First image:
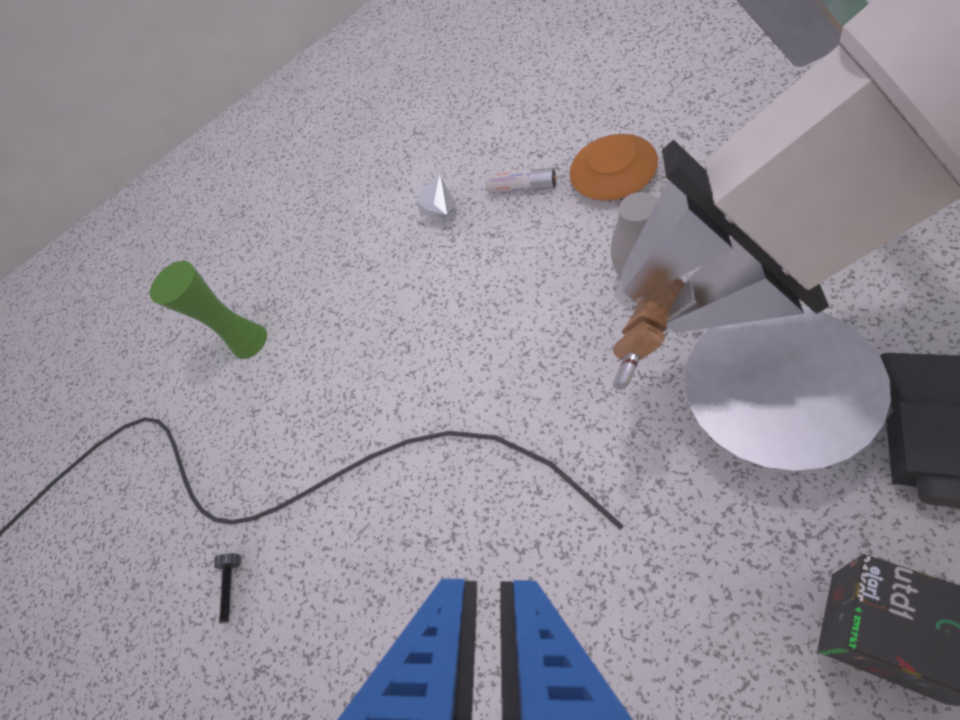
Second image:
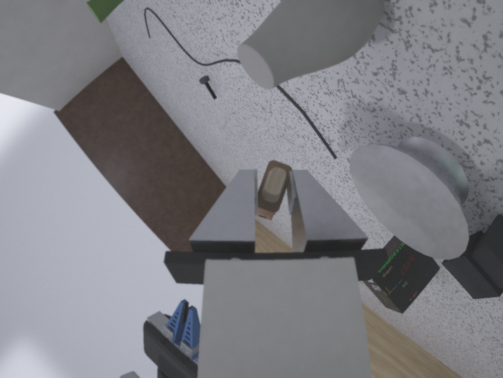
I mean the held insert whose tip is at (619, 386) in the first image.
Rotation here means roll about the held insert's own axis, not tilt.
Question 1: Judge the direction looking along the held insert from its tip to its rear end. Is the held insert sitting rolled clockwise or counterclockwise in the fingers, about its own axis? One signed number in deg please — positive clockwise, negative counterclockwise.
-20
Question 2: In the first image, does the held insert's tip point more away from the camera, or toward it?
Toward
